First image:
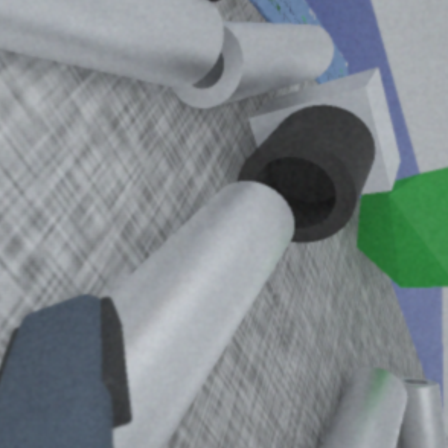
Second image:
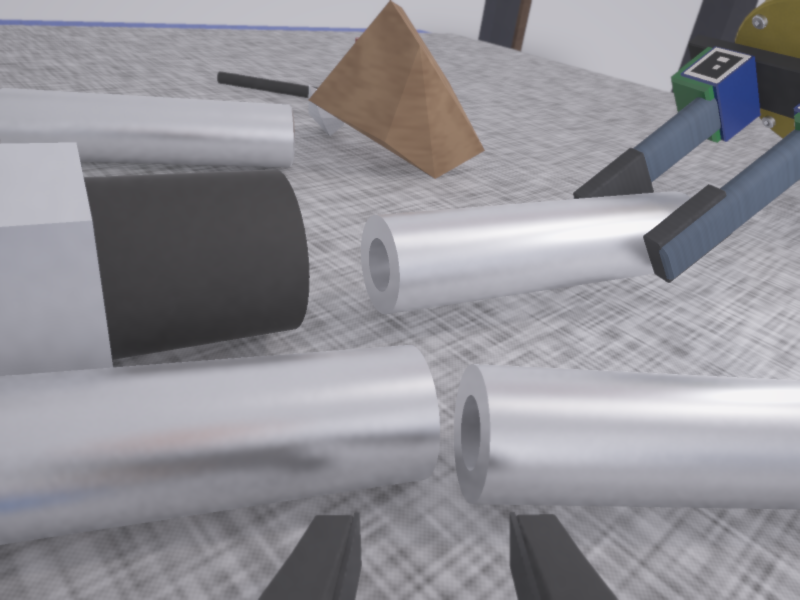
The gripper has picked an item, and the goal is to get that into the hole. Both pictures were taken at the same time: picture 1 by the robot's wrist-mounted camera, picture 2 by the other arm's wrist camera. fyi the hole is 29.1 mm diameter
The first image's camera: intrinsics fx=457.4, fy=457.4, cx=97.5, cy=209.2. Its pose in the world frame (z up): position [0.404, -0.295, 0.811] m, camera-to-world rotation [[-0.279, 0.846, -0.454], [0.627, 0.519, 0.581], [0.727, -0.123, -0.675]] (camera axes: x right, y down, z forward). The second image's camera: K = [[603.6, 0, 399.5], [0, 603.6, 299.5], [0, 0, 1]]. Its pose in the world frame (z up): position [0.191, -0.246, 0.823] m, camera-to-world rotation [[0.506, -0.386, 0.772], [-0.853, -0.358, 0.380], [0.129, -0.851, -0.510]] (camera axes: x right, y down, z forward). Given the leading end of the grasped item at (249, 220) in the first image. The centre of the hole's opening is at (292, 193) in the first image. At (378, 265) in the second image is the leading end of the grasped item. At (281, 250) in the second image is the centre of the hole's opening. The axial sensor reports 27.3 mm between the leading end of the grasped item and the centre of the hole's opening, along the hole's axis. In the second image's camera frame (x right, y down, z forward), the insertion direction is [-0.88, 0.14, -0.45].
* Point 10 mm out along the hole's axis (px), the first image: (284, 205)
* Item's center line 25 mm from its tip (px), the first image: (221, 255)
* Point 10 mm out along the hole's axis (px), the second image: (317, 247)
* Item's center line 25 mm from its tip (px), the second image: (456, 256)
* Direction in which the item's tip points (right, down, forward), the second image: [-0.91, 0.13, -0.40]
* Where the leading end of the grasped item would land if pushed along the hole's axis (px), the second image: (285, 276)
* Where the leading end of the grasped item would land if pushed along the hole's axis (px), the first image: (274, 187)

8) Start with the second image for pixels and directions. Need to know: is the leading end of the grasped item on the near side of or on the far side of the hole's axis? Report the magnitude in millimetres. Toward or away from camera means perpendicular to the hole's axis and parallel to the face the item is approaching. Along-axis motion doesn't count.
0.3 mm to the near side

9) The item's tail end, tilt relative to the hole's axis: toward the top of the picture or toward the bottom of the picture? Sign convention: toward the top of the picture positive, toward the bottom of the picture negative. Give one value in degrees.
0

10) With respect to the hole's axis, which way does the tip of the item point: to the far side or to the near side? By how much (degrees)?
4° to the far side

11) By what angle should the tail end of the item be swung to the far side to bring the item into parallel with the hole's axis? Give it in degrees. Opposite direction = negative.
4

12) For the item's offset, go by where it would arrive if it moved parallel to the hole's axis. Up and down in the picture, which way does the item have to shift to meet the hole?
Up

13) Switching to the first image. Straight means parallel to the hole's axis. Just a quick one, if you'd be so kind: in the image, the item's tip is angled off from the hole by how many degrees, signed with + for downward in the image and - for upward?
+4°

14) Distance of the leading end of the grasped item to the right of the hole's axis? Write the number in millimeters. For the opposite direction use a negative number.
-6.8
